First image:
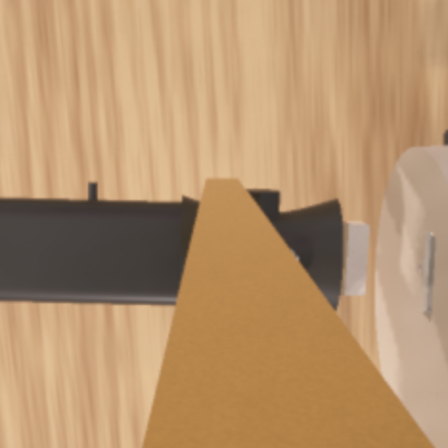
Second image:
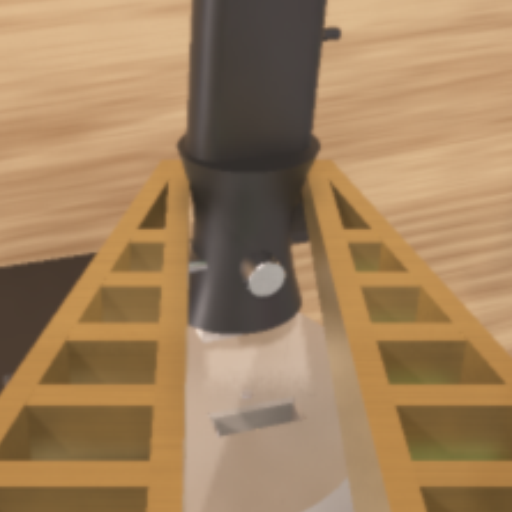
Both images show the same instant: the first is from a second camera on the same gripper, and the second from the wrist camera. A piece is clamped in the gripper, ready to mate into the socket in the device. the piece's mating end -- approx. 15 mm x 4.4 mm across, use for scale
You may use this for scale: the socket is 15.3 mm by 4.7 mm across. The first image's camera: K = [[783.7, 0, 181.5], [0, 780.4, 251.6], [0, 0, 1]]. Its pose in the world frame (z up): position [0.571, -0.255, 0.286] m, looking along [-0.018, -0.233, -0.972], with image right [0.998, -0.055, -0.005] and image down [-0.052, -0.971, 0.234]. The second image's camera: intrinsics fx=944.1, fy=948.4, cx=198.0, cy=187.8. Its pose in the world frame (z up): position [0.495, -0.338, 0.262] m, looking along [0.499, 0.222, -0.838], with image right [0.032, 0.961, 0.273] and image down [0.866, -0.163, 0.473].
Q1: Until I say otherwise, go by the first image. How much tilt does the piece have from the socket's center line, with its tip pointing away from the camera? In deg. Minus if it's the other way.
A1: 1
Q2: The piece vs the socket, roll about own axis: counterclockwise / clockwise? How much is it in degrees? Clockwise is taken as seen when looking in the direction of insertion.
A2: 4° counterclockwise
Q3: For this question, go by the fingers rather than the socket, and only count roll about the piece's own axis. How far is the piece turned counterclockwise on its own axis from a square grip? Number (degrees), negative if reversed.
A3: 20
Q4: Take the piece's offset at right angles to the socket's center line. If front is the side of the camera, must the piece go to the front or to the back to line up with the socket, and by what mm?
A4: To the front, 14 mm.
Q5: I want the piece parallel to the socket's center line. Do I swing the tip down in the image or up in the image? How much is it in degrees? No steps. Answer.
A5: 2° up
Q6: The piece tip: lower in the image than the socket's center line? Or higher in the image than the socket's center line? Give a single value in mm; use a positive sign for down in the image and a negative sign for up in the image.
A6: -4
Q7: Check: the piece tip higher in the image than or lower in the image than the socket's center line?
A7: Higher
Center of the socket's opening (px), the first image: [428, 276]
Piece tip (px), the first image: [365, 258]
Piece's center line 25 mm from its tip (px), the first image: [245, 255]
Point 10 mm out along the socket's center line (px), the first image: [376, 277]
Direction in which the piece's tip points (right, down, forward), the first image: [1.00, 0.02, 0.00]
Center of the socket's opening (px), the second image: [257, 416]
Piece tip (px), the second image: [235, 329]
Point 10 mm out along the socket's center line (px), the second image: [259, 373]
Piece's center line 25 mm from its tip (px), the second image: [243, 213]
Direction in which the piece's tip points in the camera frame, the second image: [-0.04, 0.88, 0.48]
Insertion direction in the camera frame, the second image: [0.00, 0.87, 0.49]
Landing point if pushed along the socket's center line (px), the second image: [234, 366]
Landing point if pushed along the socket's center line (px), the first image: [408, 257]
